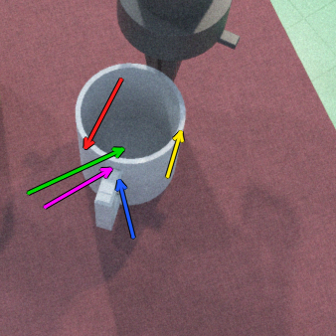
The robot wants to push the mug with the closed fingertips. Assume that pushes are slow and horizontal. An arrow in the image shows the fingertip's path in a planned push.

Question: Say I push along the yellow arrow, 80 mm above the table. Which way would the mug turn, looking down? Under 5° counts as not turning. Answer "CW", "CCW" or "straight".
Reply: CCW
